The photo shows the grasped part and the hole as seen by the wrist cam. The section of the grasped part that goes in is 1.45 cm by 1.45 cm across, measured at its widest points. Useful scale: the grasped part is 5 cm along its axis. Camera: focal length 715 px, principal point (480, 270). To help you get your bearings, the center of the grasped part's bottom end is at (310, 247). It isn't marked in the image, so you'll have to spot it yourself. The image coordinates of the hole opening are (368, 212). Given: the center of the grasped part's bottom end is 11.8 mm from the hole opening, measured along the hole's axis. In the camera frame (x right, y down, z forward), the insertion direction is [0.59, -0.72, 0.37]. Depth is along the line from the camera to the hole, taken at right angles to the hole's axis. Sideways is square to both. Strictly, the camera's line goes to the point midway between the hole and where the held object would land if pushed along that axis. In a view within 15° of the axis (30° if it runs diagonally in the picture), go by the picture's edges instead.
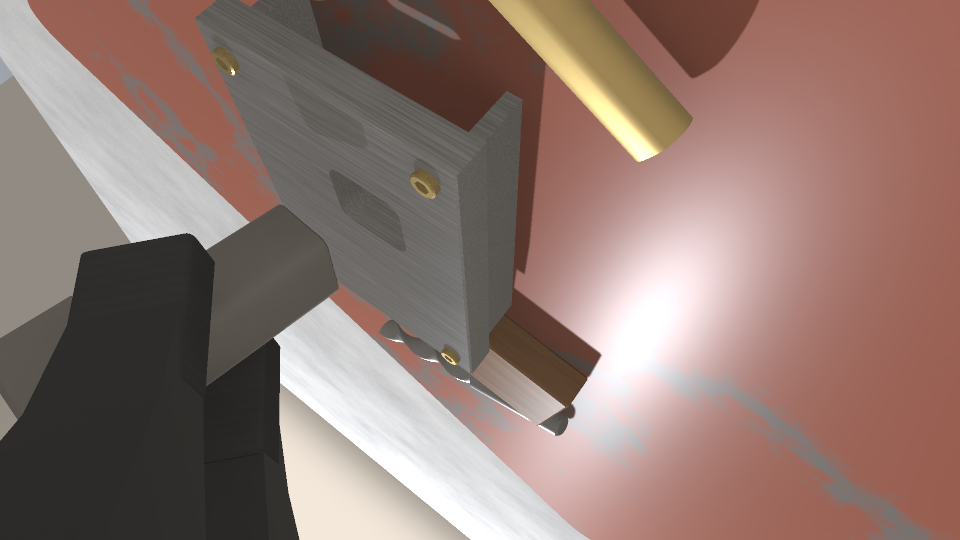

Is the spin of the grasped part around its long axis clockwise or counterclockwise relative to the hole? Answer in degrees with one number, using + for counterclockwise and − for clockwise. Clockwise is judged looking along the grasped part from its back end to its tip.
7
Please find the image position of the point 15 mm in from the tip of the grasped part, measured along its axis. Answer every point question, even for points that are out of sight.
(239, 295)
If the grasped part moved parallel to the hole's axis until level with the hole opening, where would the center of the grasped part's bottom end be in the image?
(353, 202)
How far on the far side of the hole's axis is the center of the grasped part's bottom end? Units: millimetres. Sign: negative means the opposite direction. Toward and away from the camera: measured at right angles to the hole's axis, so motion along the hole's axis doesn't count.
2
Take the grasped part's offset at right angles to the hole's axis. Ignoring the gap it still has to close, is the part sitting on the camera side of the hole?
No
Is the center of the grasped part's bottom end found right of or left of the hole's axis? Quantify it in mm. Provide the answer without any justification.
Left, 3 mm
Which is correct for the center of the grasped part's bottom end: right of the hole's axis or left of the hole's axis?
Left
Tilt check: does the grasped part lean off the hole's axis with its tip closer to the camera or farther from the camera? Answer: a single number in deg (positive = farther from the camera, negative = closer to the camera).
3
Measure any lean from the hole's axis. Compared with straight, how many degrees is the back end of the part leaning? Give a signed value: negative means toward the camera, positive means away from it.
-3°
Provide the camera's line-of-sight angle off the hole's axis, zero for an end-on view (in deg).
71 degrees
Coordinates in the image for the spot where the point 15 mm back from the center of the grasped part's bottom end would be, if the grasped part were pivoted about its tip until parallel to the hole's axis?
(251, 308)
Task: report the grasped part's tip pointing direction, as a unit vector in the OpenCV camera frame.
[0.70, -0.56, 0.44]
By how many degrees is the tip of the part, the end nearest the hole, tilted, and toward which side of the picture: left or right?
12° to the right
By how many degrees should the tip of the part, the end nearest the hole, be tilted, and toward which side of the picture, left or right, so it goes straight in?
12° to the left
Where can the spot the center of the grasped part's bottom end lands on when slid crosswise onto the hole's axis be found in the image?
(325, 257)
